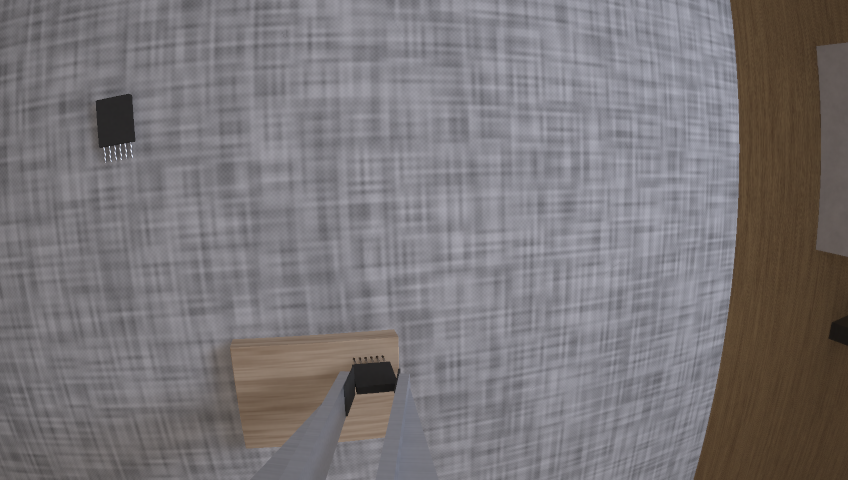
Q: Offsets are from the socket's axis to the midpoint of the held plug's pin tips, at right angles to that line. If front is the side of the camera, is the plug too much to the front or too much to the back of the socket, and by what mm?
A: Too much to the back, 0.8 mm.
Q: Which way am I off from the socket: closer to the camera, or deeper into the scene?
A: Deeper into the scene.
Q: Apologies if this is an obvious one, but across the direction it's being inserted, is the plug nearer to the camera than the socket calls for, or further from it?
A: further
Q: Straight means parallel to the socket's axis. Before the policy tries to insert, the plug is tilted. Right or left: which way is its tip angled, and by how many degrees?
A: Right, 2 degrees
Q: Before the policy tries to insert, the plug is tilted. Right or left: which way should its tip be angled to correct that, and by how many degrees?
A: Left, 2 degrees
